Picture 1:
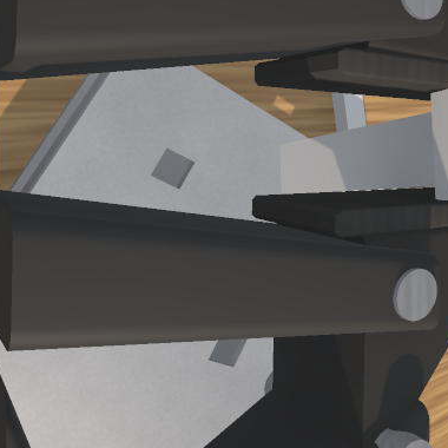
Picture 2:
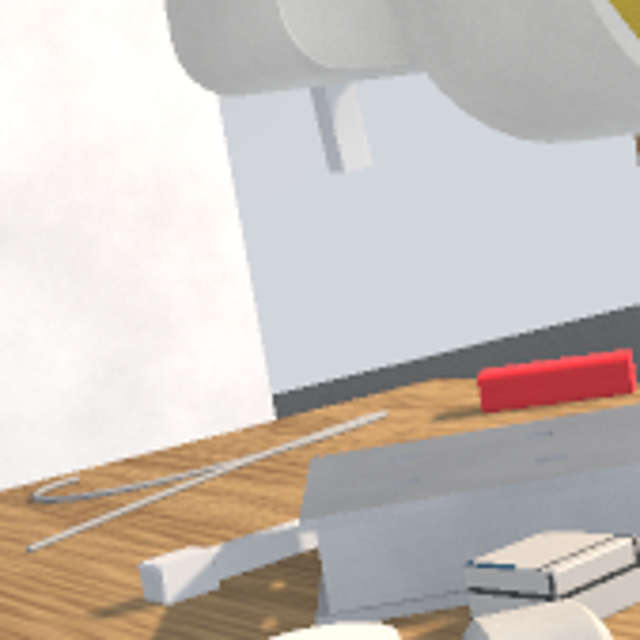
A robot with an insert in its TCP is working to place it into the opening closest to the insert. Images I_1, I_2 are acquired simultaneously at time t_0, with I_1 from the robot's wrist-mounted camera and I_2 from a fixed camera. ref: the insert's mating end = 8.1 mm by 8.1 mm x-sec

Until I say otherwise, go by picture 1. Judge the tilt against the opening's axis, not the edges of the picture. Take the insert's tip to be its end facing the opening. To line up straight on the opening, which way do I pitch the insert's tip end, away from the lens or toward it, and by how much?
Toward the lens, 4°
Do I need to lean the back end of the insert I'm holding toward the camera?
No.
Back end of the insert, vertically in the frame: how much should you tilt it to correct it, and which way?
5°, down
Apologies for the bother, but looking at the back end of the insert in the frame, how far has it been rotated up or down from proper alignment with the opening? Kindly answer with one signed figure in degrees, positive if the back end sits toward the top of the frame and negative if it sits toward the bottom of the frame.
+5°
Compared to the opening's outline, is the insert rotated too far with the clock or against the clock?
against
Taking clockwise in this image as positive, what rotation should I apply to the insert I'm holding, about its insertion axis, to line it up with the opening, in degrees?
+28°
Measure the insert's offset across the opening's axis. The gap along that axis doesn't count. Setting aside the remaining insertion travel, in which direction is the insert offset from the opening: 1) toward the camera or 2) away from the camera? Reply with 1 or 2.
1
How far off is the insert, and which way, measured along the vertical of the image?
2.7 mm toward the top
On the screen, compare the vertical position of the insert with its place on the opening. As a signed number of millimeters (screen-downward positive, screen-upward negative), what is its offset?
-2.7 mm
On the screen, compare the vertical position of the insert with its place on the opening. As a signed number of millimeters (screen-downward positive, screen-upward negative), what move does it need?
+2.7 mm
